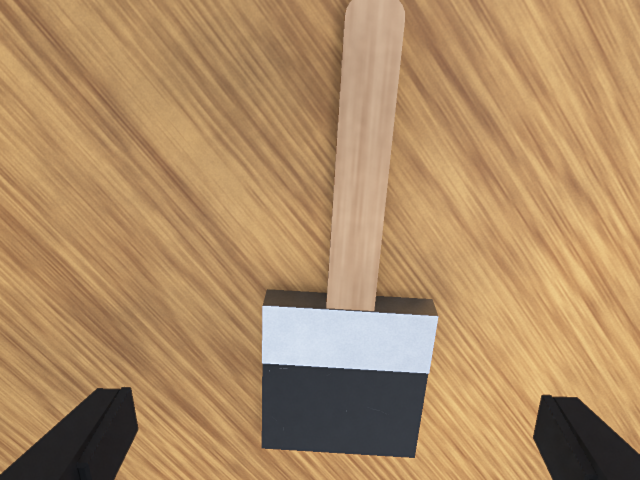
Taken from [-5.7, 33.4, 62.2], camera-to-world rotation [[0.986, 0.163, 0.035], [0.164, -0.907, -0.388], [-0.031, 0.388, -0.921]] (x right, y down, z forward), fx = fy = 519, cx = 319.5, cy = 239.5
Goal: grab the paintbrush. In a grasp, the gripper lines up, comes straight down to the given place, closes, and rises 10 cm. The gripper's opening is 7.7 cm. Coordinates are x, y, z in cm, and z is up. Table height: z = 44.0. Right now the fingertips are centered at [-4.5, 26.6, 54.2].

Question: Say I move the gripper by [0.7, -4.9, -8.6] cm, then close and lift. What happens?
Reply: The fingers miss it, and close on air.
